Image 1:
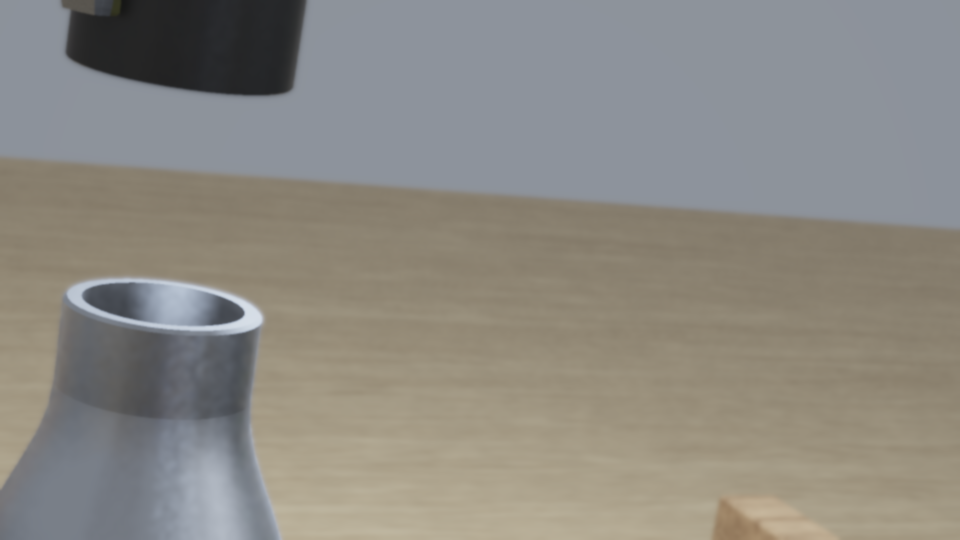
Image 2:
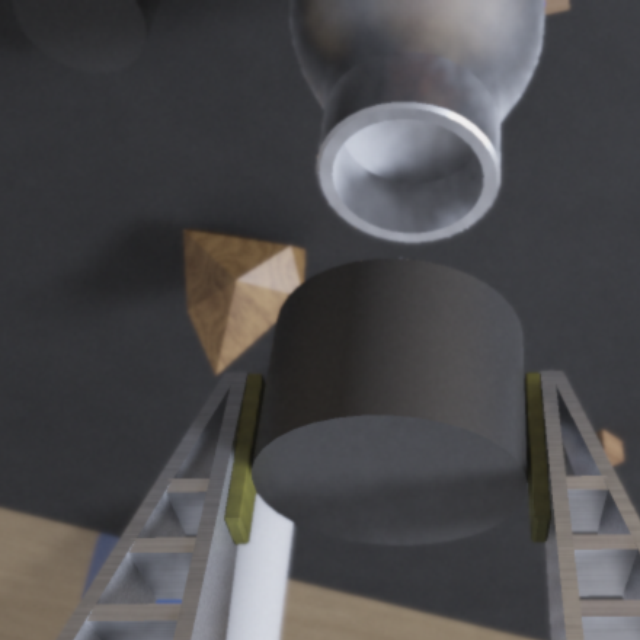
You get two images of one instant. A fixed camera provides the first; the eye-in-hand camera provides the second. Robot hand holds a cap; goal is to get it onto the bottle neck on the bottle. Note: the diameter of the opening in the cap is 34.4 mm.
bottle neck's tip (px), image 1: (163,303)
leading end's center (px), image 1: (180,70)
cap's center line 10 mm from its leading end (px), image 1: (188,11)
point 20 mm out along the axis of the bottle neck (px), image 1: (178,188)
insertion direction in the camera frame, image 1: [-0.15, 0.97, 0.21]
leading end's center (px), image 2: (400,338)
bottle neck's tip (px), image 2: (408,179)
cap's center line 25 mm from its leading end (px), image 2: (390,483)
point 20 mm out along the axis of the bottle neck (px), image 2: (403,259)
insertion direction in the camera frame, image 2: [0.00, -0.79, 0.62]
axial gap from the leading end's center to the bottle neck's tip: 39 mm
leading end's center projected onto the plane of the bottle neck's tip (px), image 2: (410,167)
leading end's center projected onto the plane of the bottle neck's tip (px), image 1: (152,299)
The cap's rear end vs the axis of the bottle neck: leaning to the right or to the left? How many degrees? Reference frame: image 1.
right, 1°
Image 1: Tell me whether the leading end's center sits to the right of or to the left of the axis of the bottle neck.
left
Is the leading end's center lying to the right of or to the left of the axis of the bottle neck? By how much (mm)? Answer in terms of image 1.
left, 2 mm
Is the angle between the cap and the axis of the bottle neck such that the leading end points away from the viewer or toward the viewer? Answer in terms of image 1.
away
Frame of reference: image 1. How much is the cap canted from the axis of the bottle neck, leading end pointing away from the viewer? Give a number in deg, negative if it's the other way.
2
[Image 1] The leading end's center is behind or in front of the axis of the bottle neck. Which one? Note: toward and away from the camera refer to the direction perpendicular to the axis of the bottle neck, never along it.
behind
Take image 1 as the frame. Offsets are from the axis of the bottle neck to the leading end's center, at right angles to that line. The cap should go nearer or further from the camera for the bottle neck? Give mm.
Nearer, 2 mm.
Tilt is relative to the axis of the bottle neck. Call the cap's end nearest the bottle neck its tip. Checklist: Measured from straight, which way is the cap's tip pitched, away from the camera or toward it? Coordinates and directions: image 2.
The tip is pitched 2° toward the camera.
